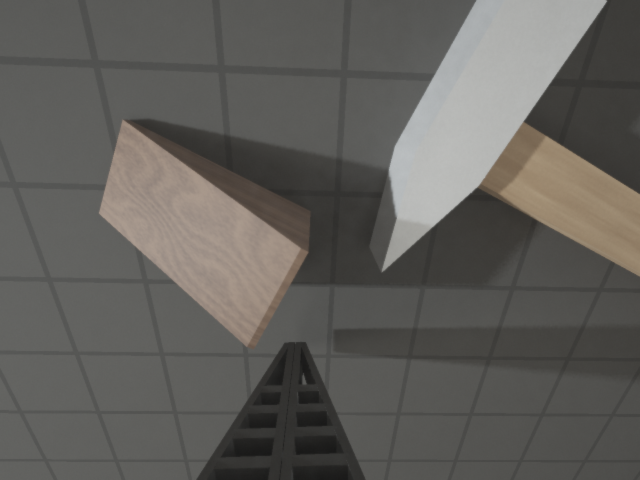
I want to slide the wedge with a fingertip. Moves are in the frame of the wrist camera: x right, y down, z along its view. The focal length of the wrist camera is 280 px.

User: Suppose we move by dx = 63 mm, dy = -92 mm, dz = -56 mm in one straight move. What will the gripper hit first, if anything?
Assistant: The hammer

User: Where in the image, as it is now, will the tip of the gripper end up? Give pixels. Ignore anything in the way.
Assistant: (584, 10)
